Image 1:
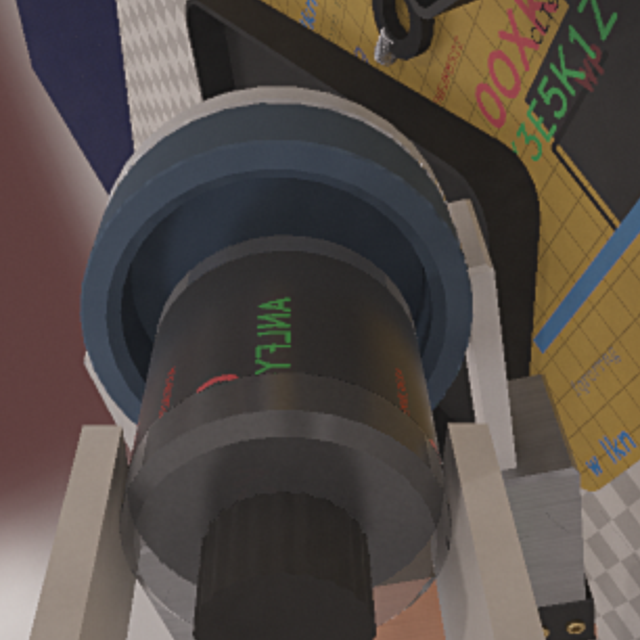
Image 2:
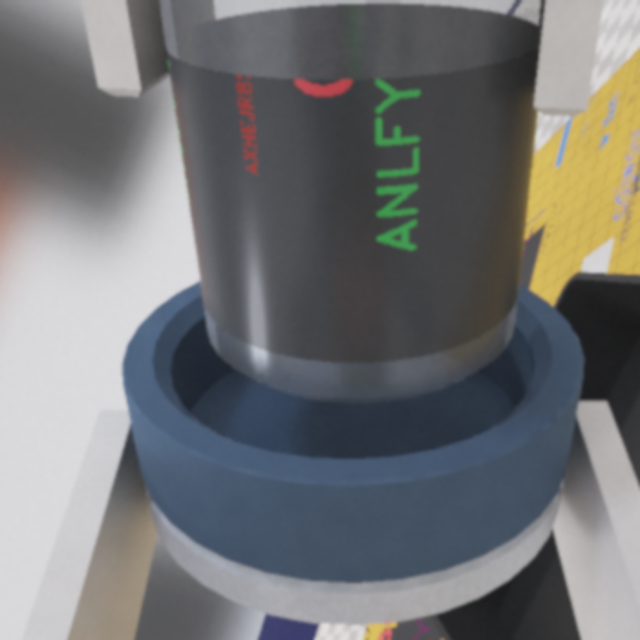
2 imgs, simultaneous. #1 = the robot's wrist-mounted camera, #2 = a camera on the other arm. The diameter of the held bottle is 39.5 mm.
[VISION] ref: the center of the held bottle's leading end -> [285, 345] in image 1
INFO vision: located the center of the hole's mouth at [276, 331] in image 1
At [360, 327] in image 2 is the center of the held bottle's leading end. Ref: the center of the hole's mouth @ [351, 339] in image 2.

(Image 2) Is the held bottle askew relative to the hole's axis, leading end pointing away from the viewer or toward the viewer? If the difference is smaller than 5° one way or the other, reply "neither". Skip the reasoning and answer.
neither
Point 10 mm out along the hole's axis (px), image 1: [275, 368]
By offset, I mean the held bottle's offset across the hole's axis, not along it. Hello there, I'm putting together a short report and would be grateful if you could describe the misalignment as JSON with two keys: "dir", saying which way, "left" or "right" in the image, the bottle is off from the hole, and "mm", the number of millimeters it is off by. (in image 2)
{"dir": "right", "mm": 1.2}
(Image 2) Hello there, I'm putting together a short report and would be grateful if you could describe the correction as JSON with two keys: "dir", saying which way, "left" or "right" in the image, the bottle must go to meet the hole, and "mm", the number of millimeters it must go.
{"dir": "left", "mm": 1.2}
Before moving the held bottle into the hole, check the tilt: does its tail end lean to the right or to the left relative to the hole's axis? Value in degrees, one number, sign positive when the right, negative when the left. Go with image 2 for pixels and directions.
-1
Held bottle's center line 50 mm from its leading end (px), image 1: [284, 594]
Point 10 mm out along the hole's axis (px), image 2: [350, 269]
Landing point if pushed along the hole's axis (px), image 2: [360, 343]
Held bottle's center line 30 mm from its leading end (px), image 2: [356, 84]
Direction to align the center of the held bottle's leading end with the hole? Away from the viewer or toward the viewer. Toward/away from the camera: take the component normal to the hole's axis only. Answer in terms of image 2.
Away
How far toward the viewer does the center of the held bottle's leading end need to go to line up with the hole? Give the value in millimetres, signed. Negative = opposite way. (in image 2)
-1.3
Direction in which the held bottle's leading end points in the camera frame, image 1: [0.02, -0.63, 0.78]
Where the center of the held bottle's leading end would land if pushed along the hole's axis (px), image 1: [285, 336]
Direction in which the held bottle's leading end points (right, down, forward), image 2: [0.03, 0.80, 0.60]
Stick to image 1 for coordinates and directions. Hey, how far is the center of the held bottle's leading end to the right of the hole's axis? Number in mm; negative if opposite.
1.5
